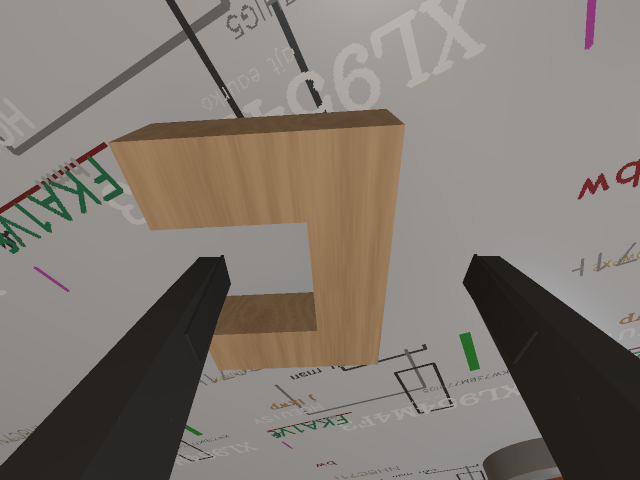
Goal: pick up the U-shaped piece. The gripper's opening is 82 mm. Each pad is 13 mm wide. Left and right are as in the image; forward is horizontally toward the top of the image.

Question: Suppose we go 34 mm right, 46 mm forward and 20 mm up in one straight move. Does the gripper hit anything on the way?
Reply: Yes
